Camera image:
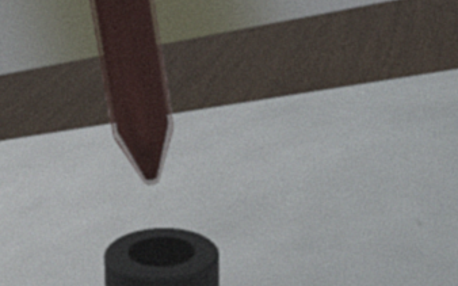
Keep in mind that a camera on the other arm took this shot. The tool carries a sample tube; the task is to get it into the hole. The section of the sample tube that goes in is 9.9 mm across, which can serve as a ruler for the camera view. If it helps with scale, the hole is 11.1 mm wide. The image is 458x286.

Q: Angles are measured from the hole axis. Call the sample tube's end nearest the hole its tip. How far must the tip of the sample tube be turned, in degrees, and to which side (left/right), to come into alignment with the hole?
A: 8 degrees, left

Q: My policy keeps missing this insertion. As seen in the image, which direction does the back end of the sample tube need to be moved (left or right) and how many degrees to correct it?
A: Right, 8 degrees

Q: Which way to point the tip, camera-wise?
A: Toward the camera.

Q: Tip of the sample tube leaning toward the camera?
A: No

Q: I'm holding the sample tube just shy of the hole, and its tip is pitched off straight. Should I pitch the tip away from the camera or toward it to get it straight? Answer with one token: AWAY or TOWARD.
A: TOWARD

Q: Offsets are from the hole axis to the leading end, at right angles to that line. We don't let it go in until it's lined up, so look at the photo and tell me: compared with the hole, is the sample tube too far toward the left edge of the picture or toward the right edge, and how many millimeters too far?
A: Toward the left edge, 1.4 mm

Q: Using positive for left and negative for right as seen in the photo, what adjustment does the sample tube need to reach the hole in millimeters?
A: -1.4 mm
